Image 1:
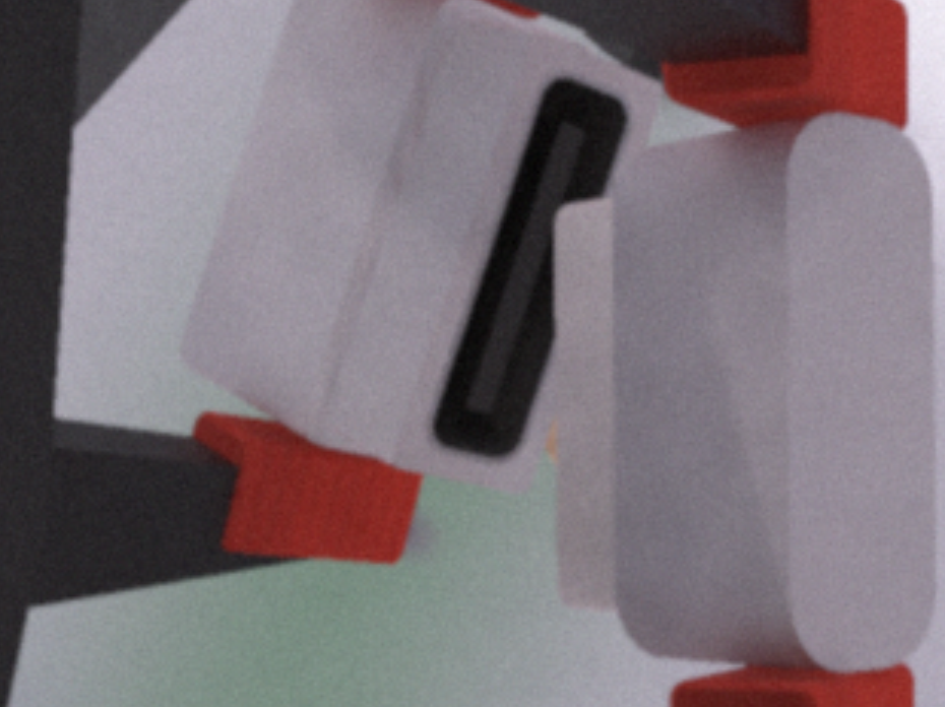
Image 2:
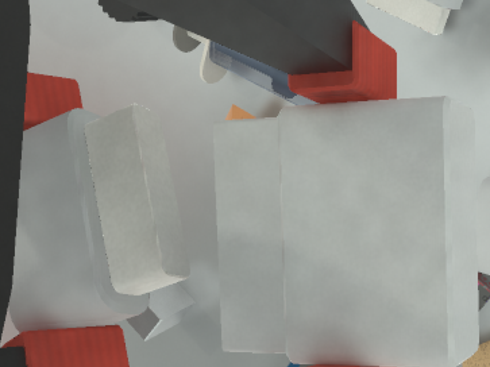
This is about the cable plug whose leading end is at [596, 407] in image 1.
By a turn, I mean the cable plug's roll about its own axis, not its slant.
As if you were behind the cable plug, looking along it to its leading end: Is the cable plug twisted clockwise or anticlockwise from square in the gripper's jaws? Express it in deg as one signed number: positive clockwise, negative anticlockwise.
0
